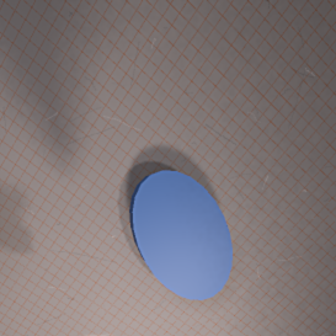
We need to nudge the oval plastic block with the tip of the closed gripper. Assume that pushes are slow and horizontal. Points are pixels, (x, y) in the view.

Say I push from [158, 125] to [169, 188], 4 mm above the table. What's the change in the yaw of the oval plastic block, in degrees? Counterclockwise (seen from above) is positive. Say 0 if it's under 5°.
0
